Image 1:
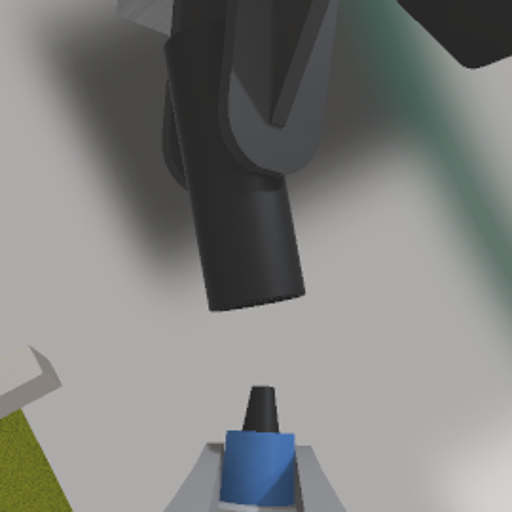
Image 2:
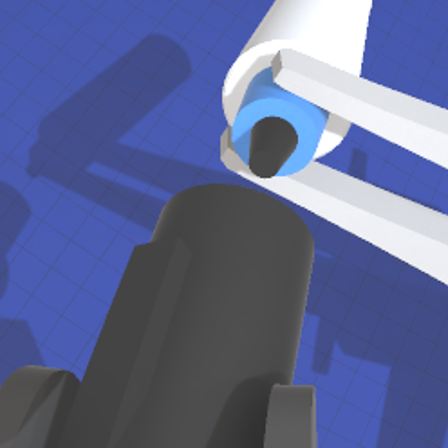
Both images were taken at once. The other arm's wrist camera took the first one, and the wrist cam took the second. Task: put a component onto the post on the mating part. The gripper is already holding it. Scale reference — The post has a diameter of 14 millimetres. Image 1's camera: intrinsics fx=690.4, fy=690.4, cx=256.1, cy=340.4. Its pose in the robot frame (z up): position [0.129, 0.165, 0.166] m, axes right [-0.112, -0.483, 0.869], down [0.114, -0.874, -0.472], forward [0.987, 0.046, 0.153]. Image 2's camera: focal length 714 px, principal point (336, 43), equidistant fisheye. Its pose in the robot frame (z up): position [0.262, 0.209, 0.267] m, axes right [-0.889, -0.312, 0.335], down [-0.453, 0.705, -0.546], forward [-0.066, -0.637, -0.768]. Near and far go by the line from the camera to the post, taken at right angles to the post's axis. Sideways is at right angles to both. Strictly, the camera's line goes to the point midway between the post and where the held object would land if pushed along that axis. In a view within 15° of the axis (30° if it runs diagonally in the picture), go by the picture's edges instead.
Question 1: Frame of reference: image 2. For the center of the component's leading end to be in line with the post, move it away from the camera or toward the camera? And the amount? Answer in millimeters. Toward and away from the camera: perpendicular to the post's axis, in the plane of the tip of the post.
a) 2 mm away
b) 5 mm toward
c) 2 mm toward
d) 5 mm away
c

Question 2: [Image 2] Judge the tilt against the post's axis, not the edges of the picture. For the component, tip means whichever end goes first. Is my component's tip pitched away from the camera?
No.

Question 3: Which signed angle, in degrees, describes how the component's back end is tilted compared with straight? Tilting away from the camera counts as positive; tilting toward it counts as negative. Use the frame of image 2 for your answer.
+14.5°
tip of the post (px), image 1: (263, 386)
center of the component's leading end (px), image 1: (257, 303)
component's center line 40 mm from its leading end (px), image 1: (220, 94)
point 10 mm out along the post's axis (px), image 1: (265, 333)
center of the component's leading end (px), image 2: (236, 238)
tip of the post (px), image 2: (263, 164)
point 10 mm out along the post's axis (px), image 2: (249, 202)
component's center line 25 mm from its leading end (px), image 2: (184, 427)
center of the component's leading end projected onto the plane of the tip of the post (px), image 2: (260, 176)
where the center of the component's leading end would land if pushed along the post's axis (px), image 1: (253, 385)
